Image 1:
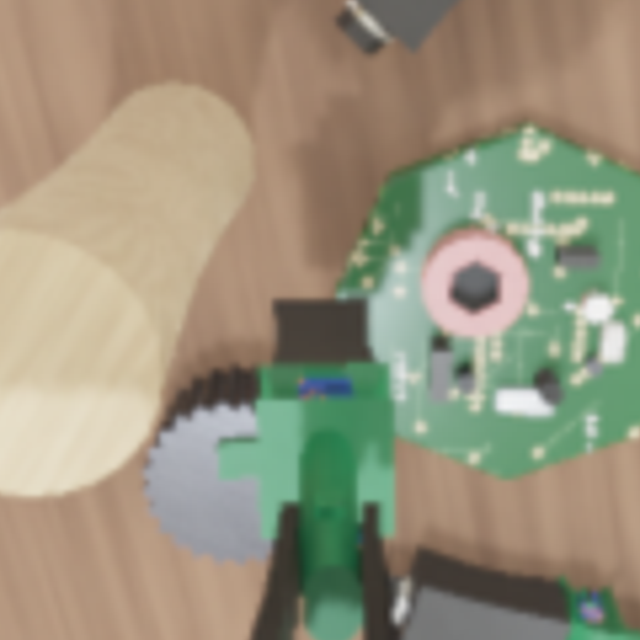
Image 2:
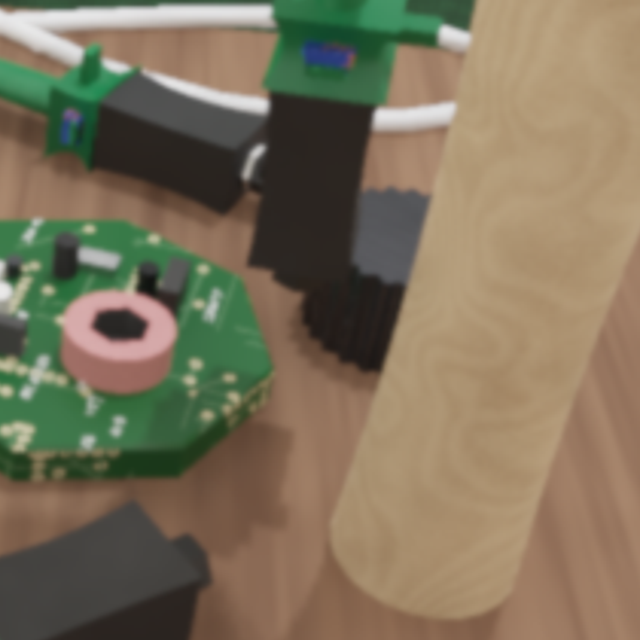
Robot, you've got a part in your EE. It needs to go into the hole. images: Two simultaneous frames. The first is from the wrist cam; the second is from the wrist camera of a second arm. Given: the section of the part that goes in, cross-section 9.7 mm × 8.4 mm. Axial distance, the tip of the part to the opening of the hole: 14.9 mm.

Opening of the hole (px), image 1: [475, 288]
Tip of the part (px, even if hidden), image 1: [321, 333]
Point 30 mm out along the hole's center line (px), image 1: [492, 348]
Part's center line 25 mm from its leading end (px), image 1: [324, 393]
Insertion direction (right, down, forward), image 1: [0.00, -0.30, 0.95]
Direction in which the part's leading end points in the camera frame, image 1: [-0.05, -0.30, 0.95]
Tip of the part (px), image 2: [298, 277]
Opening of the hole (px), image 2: [119, 324]
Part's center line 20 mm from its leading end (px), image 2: [314, 171]
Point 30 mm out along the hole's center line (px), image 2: [138, 175]
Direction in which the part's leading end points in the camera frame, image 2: [-0.01, 0.78, 0.62]
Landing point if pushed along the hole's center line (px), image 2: [283, 348]
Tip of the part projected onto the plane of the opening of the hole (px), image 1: [324, 305]

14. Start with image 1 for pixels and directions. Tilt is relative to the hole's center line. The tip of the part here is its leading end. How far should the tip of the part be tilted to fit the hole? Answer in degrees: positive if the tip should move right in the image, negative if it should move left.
+3°

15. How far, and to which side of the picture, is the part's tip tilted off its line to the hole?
3° to the left

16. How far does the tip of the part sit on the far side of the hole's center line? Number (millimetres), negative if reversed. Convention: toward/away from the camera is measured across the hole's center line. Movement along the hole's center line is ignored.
0.9

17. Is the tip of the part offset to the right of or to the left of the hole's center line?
Left

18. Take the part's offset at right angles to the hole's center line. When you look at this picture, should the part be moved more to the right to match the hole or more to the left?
right

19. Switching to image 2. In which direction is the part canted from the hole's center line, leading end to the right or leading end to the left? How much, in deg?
3° right
